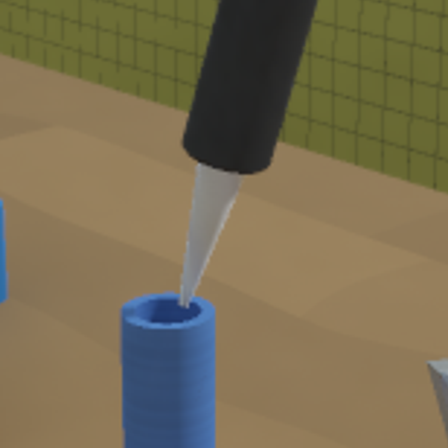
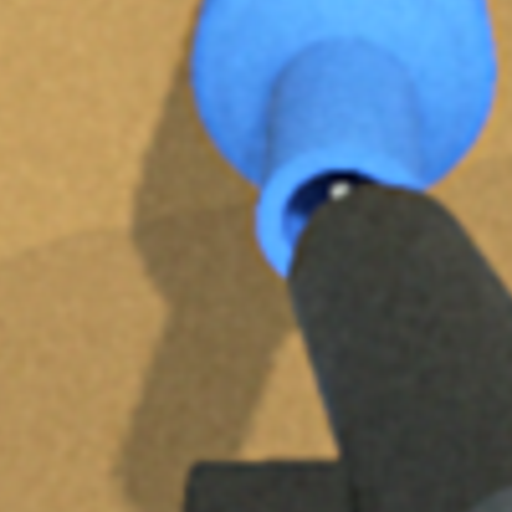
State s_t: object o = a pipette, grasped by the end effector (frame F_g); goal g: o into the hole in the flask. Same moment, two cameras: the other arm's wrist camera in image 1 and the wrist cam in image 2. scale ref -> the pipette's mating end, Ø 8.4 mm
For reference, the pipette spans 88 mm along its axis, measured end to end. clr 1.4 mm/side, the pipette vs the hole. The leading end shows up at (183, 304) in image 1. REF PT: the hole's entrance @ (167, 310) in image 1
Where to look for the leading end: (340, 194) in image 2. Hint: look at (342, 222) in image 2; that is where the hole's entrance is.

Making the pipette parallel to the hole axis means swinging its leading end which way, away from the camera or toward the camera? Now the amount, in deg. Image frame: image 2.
toward, 13.2°

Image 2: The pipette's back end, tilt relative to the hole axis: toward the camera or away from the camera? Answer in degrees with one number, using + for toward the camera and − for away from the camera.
13.2

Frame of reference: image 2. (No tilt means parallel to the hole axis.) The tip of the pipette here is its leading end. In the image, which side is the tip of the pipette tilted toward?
Left

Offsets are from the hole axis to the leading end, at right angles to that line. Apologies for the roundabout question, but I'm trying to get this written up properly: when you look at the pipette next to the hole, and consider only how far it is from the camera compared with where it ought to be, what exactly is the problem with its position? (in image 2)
It's too close to the camera

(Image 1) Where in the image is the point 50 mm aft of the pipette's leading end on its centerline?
(263, 18)

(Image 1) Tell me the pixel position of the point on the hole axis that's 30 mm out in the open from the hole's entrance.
(165, 138)

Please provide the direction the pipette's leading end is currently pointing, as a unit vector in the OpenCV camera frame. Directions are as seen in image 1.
[-0.19, 0.89, 0.41]

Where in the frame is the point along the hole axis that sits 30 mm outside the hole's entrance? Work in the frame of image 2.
(339, 398)

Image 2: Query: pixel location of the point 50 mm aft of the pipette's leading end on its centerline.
(428, 368)

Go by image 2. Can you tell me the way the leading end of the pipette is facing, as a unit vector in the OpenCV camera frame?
[-0.17, -0.20, 0.97]

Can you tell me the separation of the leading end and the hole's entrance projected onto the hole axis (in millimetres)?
0 mm

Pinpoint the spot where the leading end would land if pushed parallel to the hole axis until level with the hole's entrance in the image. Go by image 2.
(341, 193)

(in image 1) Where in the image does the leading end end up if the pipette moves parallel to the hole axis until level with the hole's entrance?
(183, 306)

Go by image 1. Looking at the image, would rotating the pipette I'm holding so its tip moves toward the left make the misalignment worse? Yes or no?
Yes

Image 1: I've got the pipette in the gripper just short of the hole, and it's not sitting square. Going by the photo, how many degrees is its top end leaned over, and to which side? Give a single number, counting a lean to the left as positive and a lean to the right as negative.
-14.9°
